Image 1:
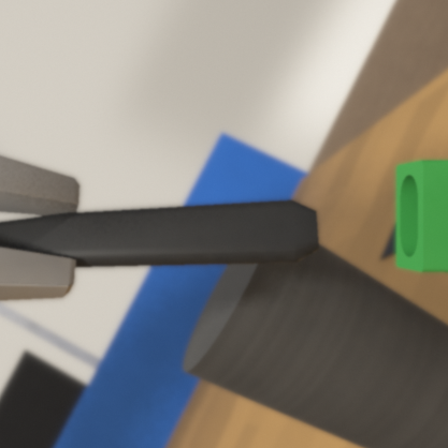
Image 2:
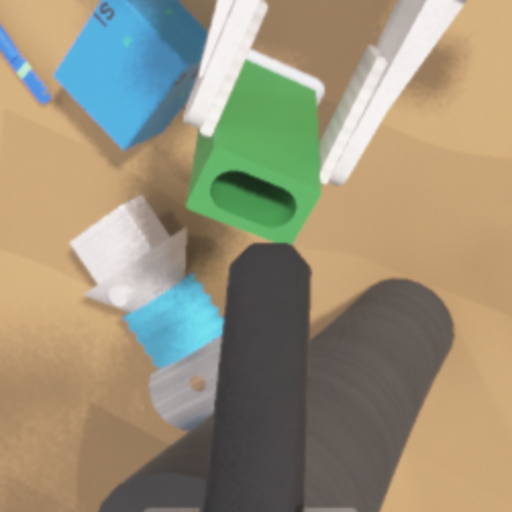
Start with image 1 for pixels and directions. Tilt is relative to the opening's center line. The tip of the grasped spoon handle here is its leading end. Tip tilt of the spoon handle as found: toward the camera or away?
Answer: As found, the tip is tilted 11.6° toward the camera.
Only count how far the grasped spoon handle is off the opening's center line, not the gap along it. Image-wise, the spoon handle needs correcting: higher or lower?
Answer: Higher
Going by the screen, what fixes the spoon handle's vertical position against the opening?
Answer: Bring it higher
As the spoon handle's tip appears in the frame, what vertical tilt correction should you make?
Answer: Tip tilted down
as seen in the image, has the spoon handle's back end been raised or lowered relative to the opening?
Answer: it's been lowered.
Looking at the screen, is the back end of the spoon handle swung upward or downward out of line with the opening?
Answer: downward
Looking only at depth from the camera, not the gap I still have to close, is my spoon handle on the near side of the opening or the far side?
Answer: It's on the near side.
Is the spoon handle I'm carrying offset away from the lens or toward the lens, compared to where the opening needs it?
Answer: It's offset toward the lens.
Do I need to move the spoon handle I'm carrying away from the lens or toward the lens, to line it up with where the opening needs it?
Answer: I need to move it away from the lens.
